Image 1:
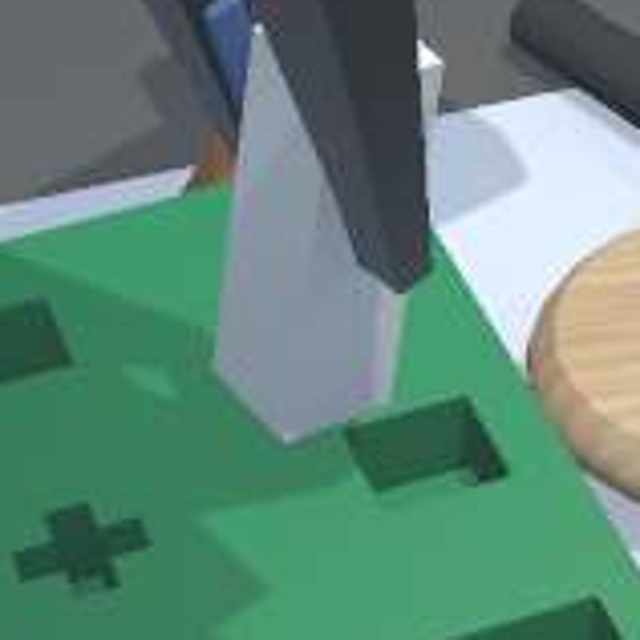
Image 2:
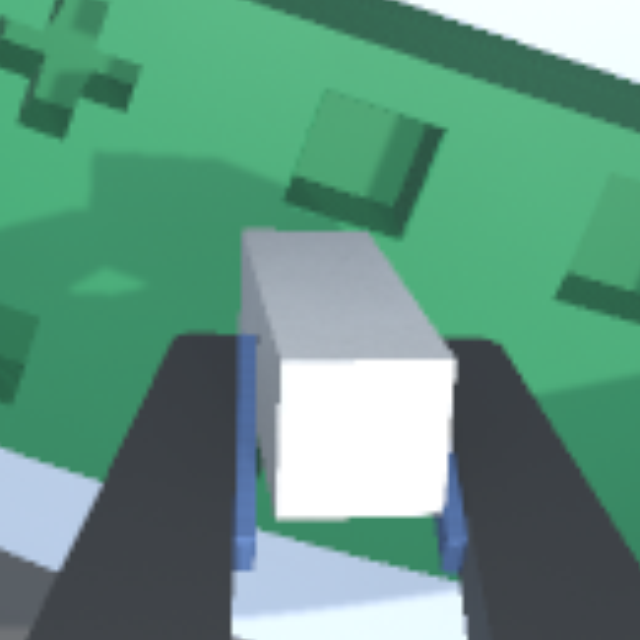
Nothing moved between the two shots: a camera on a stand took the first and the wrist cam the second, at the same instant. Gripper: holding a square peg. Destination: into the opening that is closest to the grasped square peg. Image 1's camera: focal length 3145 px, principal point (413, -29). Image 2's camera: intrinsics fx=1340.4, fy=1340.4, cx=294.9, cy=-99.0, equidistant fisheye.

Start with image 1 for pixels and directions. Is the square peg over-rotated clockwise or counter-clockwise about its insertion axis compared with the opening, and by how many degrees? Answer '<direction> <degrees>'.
counter-clockwise 17
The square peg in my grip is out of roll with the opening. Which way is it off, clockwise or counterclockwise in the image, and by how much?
Counterclockwise, by 17°.
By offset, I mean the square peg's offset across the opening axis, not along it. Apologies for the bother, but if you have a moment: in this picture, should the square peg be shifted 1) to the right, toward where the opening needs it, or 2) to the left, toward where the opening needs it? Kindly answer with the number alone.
1
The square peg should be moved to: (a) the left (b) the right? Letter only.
b
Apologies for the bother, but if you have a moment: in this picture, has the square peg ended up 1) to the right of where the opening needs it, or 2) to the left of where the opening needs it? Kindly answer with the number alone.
2
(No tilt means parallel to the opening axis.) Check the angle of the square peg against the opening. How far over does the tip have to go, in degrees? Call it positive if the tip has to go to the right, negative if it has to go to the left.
+11°
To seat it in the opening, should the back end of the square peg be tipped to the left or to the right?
left
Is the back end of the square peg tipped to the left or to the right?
right
